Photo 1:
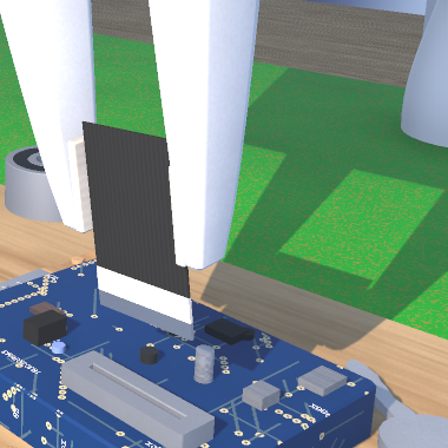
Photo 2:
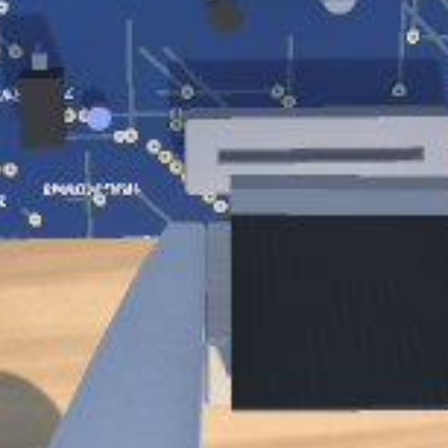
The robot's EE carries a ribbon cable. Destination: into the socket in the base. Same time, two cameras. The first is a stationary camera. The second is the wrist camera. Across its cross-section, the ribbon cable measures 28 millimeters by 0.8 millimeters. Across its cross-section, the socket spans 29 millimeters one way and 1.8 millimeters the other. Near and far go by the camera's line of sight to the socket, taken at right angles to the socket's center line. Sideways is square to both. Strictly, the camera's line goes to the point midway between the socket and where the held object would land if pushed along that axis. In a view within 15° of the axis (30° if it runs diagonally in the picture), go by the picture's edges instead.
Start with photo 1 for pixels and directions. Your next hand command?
Tilt the ribbon cable's rear end 7 deg right, pivoting on its tip. Move the ribbon cable 1.6 mm left and 2.3 mm towards the camera. Then guide it straight in.

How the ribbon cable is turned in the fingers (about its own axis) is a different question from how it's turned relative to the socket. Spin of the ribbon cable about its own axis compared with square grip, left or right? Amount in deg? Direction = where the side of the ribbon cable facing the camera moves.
0 deg
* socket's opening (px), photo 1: [134, 389]
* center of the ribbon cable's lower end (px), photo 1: [145, 321]
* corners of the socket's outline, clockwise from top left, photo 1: [87, 365], [93, 363], [185, 415], [180, 418]
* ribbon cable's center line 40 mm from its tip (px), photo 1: [130, 154]
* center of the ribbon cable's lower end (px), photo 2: [341, 178]
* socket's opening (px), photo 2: [322, 155]
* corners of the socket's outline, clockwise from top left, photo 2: [219, 150], [423, 148], [422, 159], [219, 162]
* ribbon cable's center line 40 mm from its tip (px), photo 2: [380, 371]
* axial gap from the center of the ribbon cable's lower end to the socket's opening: 16.3 mm
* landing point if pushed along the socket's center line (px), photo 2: [321, 136]
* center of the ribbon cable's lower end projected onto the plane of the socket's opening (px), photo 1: [141, 385]
